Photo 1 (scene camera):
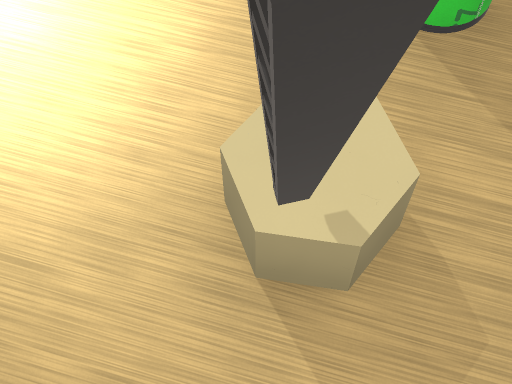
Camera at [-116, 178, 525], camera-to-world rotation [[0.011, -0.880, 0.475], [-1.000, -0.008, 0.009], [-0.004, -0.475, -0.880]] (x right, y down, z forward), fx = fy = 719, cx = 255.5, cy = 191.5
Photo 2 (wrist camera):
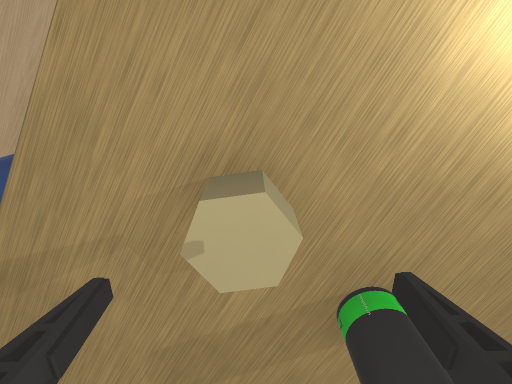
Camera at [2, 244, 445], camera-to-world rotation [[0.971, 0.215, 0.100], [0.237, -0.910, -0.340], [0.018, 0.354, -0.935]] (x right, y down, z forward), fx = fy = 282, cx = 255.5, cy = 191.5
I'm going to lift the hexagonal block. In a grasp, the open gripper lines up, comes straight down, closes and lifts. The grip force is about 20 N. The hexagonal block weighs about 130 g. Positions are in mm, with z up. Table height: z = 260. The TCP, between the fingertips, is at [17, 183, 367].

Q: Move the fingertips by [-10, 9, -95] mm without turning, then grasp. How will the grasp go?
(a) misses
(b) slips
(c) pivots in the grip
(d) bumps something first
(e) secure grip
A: b

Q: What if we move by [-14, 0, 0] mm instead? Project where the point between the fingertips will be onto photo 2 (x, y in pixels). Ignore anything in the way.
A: [211, 276]

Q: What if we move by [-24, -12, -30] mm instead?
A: [194, 252]

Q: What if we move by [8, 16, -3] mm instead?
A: [287, 244]
